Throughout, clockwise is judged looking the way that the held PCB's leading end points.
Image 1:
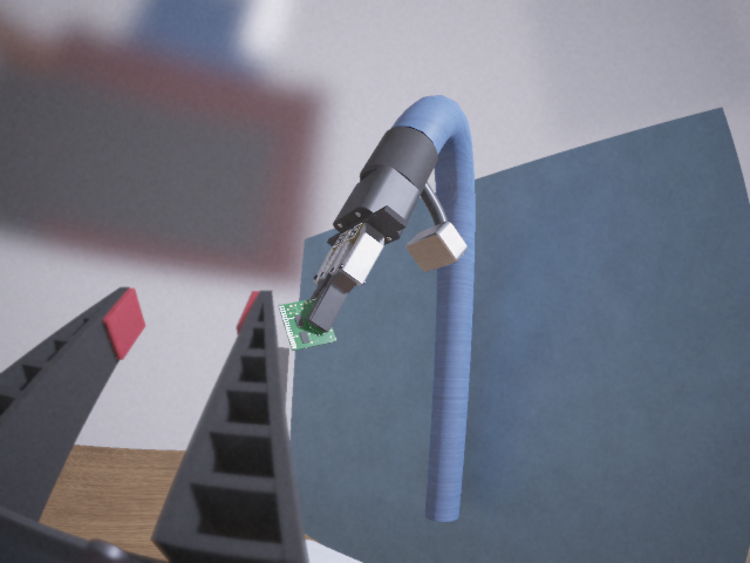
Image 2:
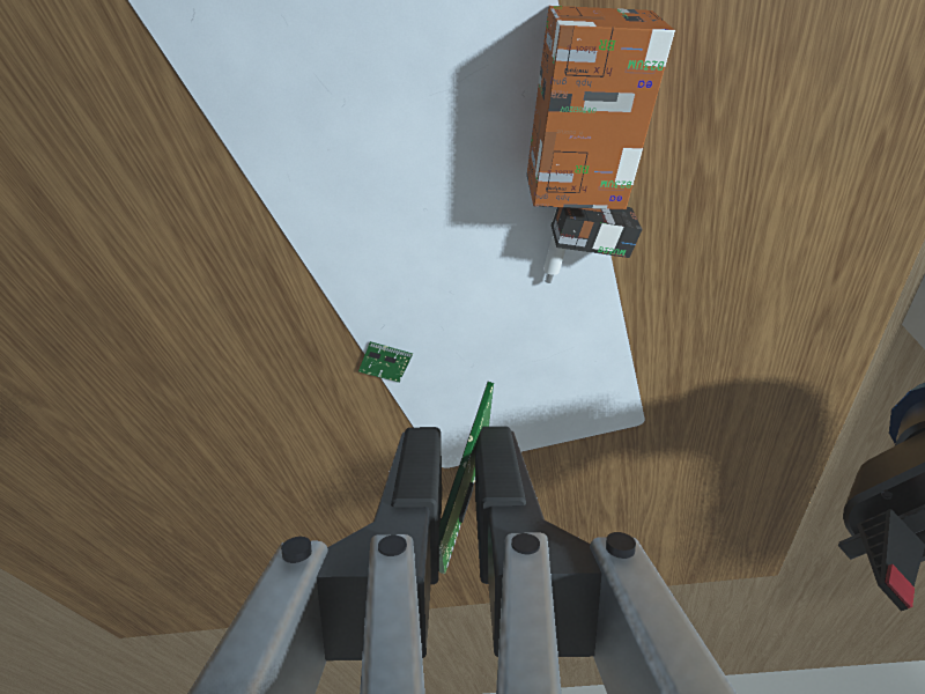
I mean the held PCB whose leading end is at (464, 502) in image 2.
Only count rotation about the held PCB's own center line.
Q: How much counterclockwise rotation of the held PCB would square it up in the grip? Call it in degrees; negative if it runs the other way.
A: +19
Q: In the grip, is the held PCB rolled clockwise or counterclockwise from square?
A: Clockwise
